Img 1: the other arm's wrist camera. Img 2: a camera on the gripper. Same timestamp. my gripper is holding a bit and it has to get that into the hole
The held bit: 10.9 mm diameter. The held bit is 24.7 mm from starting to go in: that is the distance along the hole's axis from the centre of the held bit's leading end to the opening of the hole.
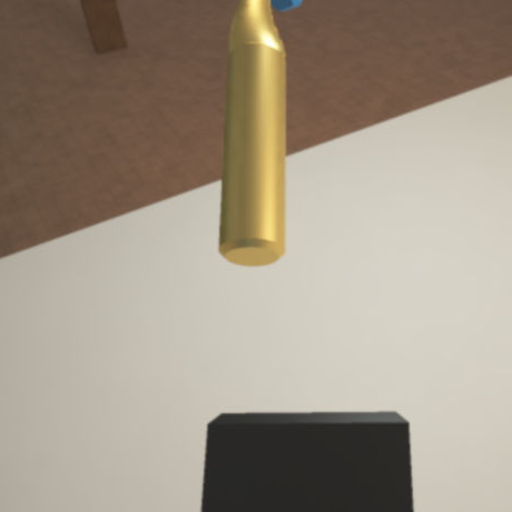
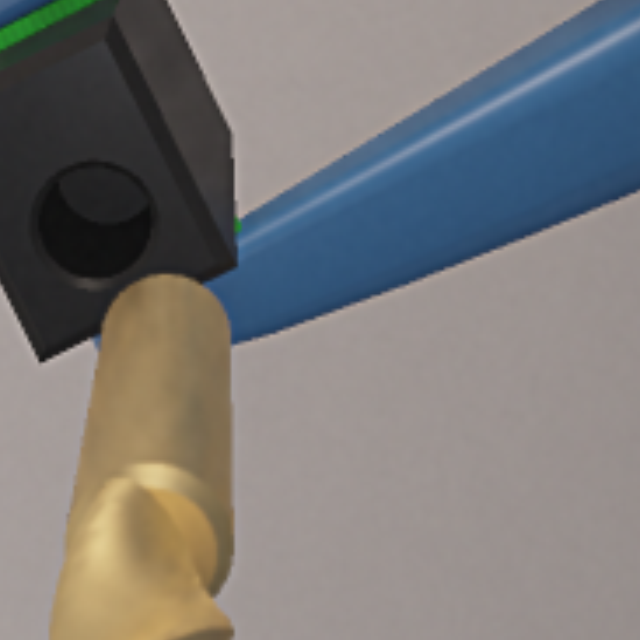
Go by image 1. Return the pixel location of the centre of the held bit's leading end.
(252, 257)
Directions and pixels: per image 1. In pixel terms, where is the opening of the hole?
(288, 418)
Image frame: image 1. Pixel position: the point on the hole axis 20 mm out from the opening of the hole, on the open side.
(291, 294)
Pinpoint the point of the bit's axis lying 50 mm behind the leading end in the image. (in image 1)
(257, 20)
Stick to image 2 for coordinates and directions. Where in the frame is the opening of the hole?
(94, 225)
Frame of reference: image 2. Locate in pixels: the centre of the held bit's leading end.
(166, 333)
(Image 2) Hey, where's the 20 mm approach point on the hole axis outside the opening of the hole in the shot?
(79, 283)
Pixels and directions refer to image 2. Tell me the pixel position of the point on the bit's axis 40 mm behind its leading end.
(149, 549)
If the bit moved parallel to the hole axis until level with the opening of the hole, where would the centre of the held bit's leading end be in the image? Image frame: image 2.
(173, 255)
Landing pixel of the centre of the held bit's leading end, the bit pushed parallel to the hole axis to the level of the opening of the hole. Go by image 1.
(244, 414)
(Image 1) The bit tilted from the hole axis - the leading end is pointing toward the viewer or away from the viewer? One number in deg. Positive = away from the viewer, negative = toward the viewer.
-1
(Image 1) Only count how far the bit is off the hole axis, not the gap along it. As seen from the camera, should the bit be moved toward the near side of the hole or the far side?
far
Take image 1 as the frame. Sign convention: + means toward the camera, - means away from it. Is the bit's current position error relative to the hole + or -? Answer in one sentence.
The error is +.
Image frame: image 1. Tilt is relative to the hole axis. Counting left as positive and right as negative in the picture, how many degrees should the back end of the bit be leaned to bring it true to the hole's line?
-2°
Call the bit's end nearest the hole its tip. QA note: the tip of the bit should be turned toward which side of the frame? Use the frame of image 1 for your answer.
Left
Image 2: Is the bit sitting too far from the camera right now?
Yes
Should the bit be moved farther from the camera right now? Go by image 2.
No
